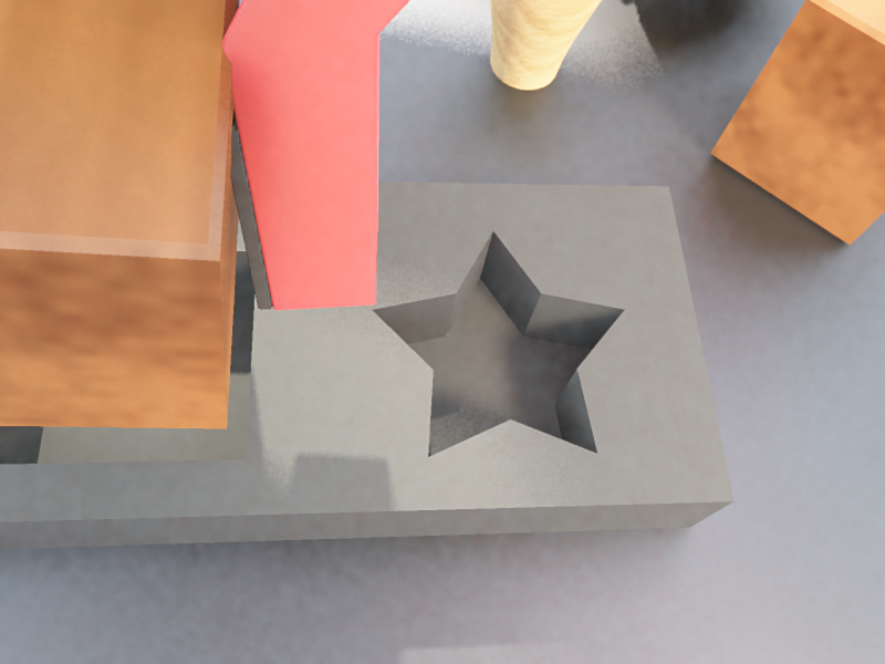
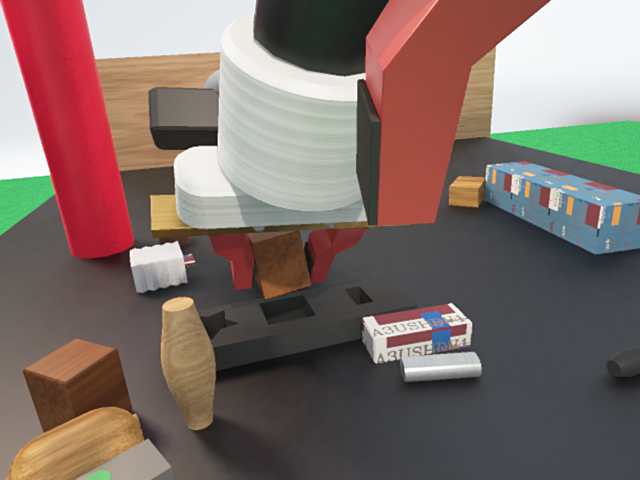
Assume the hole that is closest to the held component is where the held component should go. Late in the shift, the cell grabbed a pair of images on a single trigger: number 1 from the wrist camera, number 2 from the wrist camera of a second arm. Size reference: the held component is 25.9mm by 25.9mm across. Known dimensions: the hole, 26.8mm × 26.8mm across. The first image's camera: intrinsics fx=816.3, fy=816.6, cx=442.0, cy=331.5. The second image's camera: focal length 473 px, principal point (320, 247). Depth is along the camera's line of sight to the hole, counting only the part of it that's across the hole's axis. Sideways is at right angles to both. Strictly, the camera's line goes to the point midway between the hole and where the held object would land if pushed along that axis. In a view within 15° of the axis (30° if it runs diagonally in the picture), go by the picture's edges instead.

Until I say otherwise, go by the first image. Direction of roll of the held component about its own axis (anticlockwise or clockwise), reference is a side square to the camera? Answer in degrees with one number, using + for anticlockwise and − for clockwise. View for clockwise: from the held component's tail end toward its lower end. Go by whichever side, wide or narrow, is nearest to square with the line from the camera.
-22
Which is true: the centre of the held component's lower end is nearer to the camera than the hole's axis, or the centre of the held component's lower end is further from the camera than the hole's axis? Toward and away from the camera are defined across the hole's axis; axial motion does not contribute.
Nearer
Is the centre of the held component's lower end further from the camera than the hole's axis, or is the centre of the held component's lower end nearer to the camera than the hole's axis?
Nearer
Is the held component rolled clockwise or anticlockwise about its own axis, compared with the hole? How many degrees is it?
1° anticlockwise
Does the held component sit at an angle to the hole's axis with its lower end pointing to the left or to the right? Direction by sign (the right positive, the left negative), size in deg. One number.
-6
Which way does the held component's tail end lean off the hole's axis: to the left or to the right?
Right
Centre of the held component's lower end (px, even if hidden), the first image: (98, 303)
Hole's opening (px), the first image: (134, 349)
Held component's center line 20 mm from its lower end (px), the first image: (58, 185)
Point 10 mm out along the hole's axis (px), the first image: (111, 310)
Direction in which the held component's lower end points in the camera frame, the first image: [-0.22, 0.43, 0.88]
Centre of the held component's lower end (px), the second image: (283, 283)
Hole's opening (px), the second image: (286, 309)
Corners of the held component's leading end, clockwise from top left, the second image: (258, 281), (298, 269), (309, 286), (266, 299)
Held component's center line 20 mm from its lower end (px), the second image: (275, 251)
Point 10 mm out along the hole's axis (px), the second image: (285, 293)
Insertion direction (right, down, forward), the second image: [0.06, 0.93, 0.36]
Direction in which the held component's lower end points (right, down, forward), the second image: [0.18, 0.91, 0.38]
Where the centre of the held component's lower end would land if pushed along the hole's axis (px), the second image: (285, 307)
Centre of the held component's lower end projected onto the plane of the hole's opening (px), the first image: (134, 364)
